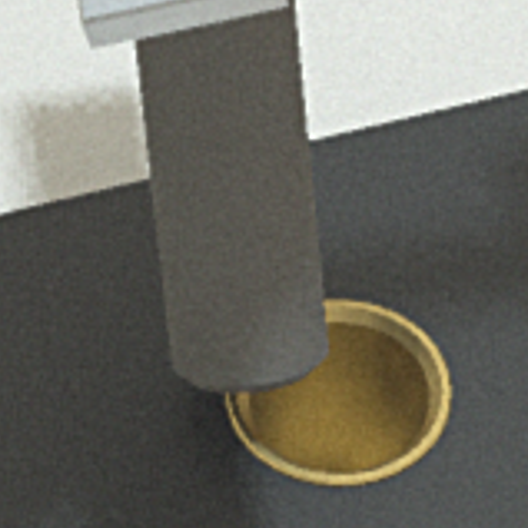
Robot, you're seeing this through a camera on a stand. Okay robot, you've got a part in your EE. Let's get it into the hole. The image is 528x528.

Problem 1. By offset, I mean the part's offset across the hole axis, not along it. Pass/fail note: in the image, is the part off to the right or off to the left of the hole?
Off to the left
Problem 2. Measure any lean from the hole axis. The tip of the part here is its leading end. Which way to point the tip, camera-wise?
Away from the camera.
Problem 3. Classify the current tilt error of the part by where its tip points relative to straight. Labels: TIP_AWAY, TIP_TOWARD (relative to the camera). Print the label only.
TIP_TOWARD
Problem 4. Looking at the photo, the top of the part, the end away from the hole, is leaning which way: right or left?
left
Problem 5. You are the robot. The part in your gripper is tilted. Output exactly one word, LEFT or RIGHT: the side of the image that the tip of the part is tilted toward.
RIGHT
